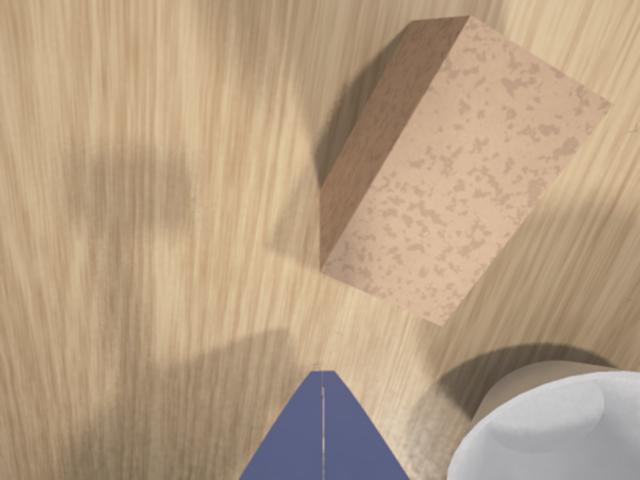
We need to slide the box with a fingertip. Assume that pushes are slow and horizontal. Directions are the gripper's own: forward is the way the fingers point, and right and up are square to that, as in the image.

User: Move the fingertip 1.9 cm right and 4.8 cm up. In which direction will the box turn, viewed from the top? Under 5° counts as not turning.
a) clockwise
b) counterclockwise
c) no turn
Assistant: c

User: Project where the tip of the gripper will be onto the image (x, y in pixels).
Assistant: [385, 255]
